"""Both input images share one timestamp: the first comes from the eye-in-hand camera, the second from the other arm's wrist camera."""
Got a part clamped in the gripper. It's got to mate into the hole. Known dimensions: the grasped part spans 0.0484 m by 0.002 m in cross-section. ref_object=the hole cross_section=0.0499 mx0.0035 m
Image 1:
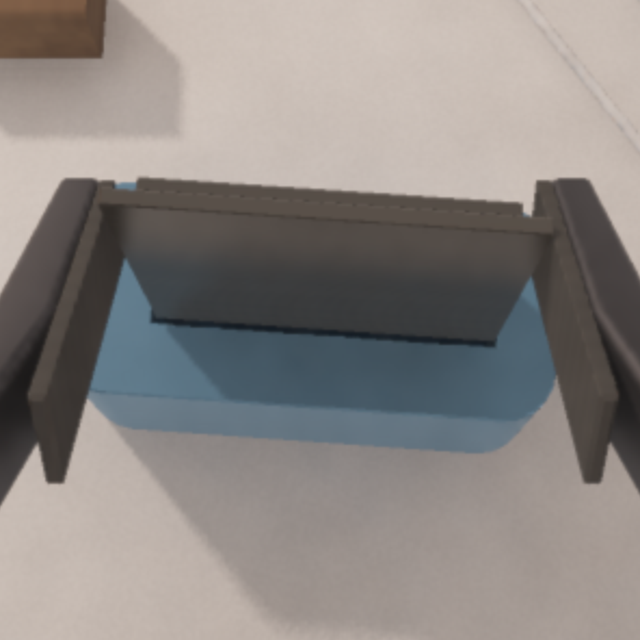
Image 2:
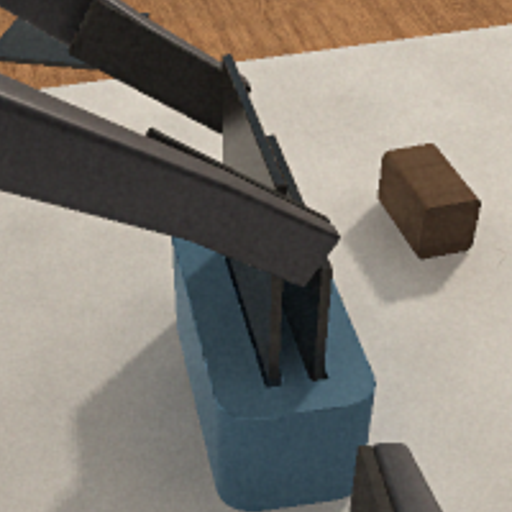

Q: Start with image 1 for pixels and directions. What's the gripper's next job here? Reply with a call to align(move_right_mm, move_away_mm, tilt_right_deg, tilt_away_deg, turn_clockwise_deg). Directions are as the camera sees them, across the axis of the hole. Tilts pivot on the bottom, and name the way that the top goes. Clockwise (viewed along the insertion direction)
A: align(-0.2, 0.3, 0, 0, 0)

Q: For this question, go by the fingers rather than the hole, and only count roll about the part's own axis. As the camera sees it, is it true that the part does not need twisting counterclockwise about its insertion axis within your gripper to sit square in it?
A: No

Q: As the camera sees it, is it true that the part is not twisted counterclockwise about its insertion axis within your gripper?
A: Yes

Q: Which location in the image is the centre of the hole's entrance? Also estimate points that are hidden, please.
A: (324, 323)

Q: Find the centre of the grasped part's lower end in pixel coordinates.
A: (325, 322)

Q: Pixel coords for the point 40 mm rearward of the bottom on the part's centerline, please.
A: (325, 221)

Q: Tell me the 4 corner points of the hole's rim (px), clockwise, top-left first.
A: (153, 299), (497, 323), (496, 347), (150, 322)

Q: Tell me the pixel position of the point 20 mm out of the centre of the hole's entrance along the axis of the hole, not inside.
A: (323, 279)

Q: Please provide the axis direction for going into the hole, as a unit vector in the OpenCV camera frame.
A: [-0.01, 0.33, 0.94]

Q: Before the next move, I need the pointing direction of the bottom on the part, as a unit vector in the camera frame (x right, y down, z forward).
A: [-0.01, 0.33, 0.94]

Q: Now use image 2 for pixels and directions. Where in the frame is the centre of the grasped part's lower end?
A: (249, 305)

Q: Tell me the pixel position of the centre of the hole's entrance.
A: (249, 308)

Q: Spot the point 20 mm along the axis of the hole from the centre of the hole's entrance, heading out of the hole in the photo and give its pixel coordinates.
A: (250, 228)

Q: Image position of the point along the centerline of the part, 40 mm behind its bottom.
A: (251, 129)

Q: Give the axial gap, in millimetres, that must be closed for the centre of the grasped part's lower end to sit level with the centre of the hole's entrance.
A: 1.1 mm

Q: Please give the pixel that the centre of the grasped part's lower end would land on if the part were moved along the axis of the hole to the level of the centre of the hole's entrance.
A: (249, 309)

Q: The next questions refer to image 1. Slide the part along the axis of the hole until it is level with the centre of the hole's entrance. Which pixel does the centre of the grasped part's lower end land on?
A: (325, 325)

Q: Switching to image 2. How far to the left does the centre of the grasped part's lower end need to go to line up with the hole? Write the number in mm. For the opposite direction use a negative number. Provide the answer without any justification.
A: -0.2
